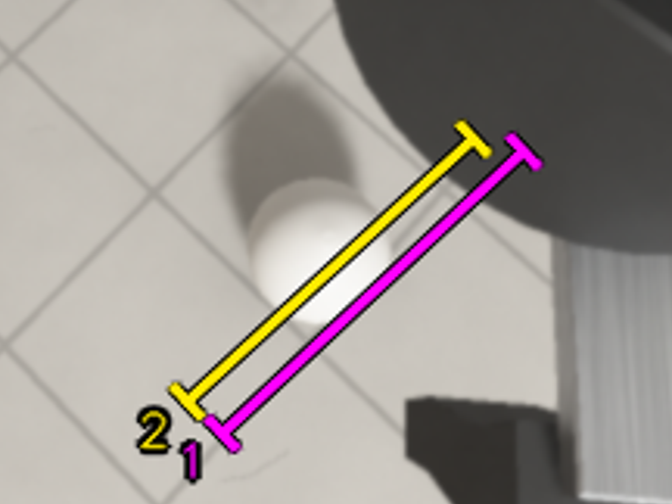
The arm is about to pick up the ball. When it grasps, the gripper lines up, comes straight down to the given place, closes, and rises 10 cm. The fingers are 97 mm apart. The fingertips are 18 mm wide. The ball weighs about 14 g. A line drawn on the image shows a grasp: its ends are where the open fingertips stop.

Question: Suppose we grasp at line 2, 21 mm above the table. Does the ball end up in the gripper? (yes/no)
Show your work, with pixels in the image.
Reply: Open fingertips: (187, 401) and (473, 138)
Way in: clear.
The fingers overlap it by 14 mm from their tips.
Width at the pads: 33 mm
Once gripped, the pads press on it about 10° from head-on.
Weight: about 14 g
Center of mass: (317, 249), 6 mm horizontally from the middle of where it's gripped
The pads can hold that.
Answer: yes
